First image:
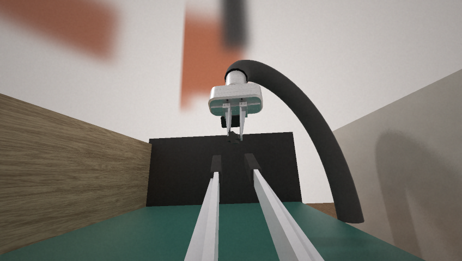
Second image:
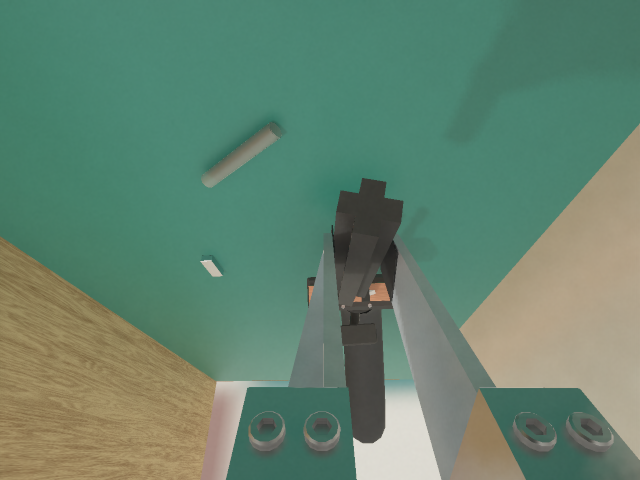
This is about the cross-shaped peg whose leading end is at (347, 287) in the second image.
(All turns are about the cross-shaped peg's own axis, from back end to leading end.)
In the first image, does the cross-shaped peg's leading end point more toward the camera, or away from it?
Toward
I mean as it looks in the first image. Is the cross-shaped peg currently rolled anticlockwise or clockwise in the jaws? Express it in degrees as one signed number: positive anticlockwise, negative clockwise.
11
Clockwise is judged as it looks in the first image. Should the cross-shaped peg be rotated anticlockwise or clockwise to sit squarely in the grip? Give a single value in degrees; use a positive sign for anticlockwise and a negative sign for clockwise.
-11
